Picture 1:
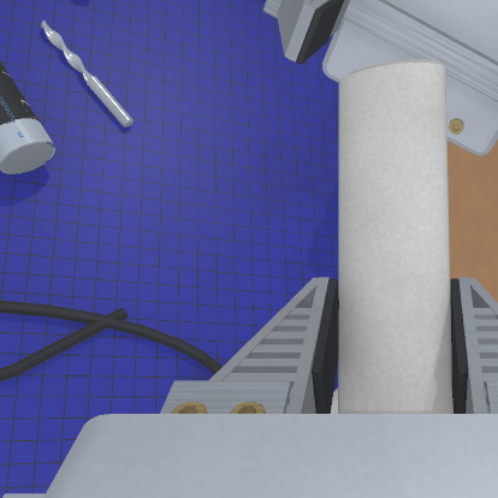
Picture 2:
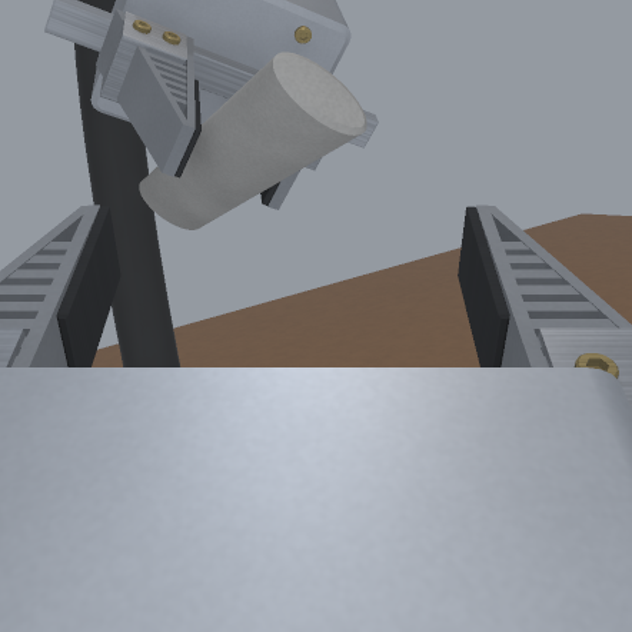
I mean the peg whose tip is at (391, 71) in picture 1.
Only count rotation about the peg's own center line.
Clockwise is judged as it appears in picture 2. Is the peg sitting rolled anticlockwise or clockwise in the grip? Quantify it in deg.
19.6° clockwise
